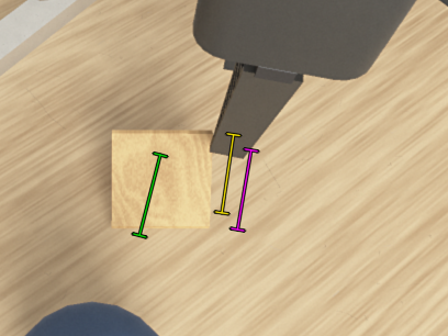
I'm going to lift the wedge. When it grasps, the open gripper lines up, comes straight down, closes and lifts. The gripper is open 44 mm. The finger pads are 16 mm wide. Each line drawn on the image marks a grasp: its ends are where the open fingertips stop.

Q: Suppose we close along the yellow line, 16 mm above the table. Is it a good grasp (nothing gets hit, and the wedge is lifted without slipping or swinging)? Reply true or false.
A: false
